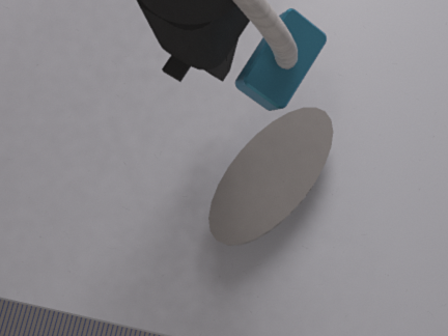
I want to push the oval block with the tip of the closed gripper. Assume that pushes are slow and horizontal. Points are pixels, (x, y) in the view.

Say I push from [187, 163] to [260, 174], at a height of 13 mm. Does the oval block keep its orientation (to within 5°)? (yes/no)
yes
